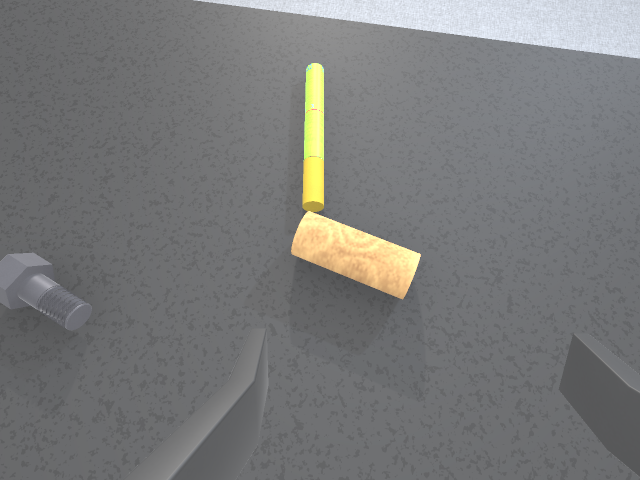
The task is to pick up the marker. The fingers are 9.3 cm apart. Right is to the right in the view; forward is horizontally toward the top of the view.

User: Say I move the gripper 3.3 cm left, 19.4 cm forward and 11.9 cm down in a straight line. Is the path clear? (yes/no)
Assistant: yes
